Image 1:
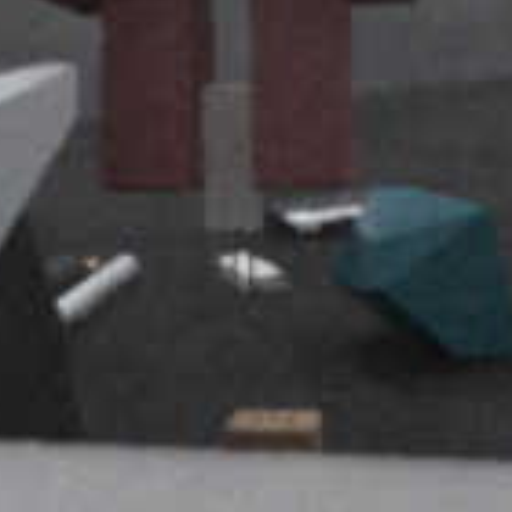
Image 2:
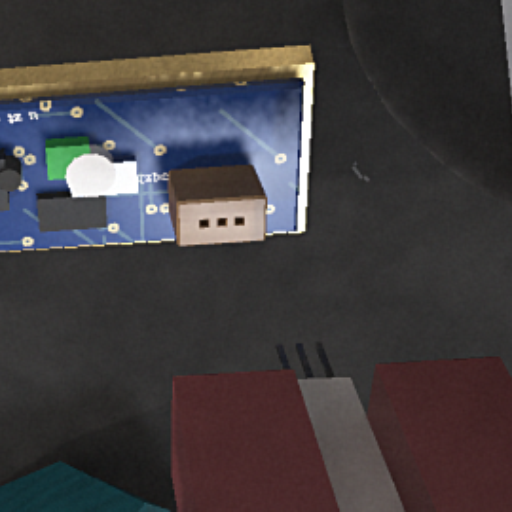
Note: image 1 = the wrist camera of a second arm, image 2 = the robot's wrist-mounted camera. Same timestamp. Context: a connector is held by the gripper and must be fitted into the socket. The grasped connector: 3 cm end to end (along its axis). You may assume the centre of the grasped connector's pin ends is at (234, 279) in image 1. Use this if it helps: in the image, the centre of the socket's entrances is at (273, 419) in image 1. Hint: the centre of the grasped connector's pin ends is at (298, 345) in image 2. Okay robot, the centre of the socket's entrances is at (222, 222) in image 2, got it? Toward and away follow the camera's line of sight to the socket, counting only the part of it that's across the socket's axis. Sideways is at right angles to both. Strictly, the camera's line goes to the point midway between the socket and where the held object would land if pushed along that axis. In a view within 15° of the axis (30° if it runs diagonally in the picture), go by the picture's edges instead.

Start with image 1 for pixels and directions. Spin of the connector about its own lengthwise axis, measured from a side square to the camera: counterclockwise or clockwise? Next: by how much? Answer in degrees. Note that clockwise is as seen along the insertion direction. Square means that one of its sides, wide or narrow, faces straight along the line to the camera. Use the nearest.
Hard to tell from this view: somewhere between 37° clockwise and 8° counterclockwise. I'd look again from closer, or from another side.
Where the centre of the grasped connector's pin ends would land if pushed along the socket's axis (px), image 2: (265, 258)
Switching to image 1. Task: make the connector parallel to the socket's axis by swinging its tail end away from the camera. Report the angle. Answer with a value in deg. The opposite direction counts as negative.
2
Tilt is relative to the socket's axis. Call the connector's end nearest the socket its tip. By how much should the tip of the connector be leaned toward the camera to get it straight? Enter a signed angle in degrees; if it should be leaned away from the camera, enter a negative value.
2°
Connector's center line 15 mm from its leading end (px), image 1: (233, 181)
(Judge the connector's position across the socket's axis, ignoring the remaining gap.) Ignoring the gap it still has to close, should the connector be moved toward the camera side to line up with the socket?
Yes
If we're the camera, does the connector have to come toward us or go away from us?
toward us
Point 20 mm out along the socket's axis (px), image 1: (268, 279)
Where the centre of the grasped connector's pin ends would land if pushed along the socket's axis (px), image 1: (238, 403)
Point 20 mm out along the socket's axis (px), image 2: (252, 314)
